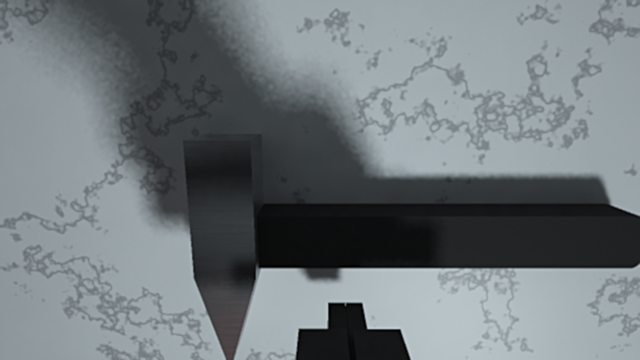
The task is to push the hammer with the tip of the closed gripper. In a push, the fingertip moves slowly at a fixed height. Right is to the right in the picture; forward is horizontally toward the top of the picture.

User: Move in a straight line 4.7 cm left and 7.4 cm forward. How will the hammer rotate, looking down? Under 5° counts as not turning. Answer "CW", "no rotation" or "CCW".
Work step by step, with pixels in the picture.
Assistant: The push goes from [344, 316] to [229, 147].
In the picture, it goes mostly up.
The center of mass is at [251, 230]. Projected to the push's height, it's at [247, 236].
The push's line passes right of the center of mass.
Pushing up, right of the center of mass, turns it counterclockwise.
Answer: CCW

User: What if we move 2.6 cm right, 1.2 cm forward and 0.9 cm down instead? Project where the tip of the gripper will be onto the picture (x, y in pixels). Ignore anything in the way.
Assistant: [400, 280]

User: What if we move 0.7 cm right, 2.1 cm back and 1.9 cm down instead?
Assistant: [356, 333]
